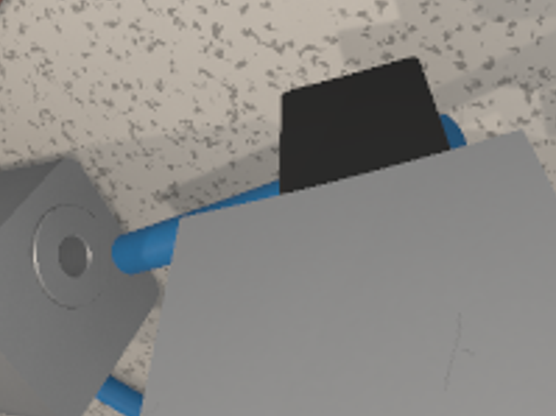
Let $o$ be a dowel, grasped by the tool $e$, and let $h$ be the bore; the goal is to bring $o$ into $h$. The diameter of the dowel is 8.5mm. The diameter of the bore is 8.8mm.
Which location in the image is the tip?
(129,254)
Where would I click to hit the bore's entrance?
(74,255)
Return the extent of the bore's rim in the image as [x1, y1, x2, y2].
[59, 235, 89, 275]
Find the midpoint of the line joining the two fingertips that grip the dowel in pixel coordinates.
(372,151)
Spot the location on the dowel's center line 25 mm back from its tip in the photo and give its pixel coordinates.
(209,229)
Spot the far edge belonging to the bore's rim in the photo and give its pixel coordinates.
(89,254)
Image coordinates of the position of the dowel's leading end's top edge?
(125,233)
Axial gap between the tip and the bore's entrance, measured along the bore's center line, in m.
0.0160 m
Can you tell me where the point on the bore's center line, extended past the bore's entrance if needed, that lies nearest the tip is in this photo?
(129,251)
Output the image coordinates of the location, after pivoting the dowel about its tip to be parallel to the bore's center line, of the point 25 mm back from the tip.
(231,243)
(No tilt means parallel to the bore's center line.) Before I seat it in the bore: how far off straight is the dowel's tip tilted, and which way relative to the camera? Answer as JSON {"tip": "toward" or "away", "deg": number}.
{"tip": "away", "deg": 12}
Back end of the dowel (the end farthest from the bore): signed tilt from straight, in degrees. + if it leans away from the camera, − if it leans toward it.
-12°
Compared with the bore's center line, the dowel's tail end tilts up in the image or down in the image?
up
